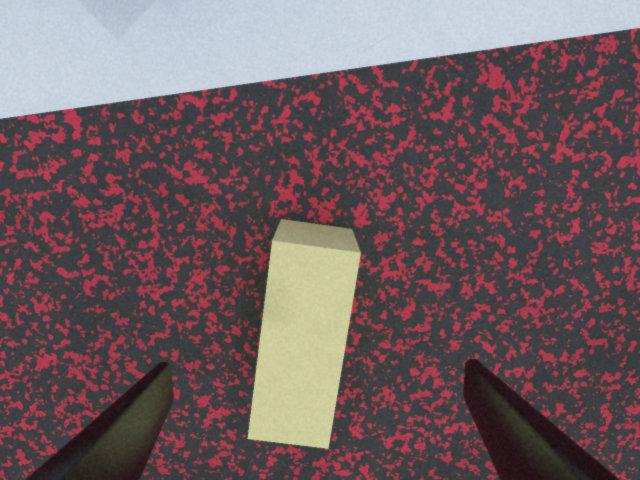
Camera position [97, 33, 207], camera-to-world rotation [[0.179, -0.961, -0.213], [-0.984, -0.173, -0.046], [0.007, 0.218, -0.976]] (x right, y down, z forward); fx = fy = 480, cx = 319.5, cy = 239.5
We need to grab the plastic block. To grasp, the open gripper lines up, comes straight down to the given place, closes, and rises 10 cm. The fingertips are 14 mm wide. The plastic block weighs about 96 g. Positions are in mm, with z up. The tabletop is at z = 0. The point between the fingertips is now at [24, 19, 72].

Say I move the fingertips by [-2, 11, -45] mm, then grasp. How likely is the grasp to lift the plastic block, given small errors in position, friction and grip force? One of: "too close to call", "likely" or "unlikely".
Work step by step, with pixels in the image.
Open fingertips: [176, 326] and [402, 323]
Their height above the table: 28 mm
Way in: clear.
The fingers overlap it by 16 mm from their tips.
Width at the pads: 32 mm
Once gripped, the pads press on it about 5° from head-on.
Weight: about 96 g
Center of mass: [303, 326], 4 mm horizontally from the middle of where it's gripped
The pads can hold that.
Answer: likely
